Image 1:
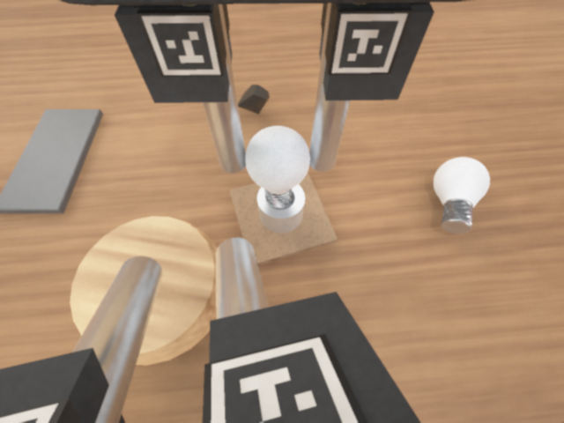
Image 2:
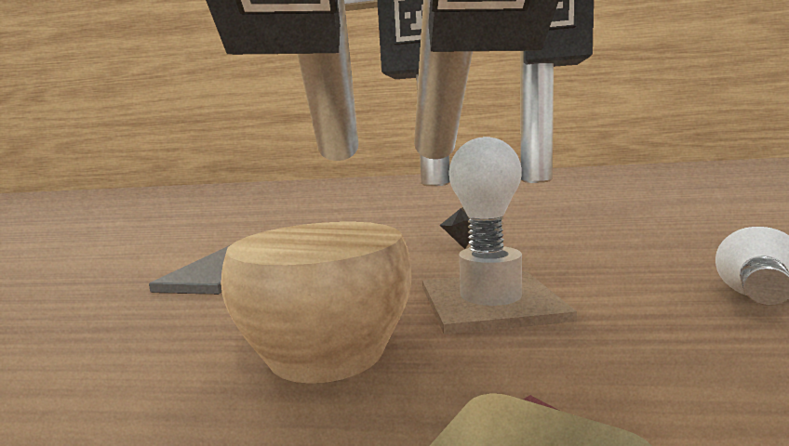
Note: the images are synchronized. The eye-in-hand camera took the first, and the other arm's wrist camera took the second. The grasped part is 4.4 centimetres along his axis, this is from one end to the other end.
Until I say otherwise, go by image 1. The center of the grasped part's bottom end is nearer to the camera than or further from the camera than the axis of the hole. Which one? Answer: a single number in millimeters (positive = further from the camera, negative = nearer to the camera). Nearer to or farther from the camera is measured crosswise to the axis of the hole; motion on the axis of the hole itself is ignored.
-1.0

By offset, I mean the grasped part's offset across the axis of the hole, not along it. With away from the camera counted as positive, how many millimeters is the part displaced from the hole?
-1.0 mm
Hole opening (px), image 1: (281, 197)
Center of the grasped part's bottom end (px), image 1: (278, 197)
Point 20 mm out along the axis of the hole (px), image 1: (281, 174)
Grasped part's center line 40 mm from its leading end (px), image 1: (277, 144)
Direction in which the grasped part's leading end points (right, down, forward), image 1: [0.00, 0.49, 0.87]
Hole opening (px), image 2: (489, 253)
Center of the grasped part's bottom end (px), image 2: (486, 249)
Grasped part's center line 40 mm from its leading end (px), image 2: (484, 148)
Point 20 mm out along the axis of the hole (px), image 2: (489, 204)
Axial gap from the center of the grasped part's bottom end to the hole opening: 2.1 mm
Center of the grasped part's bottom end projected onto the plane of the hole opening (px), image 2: (486, 254)
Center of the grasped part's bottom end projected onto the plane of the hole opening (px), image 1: (278, 199)
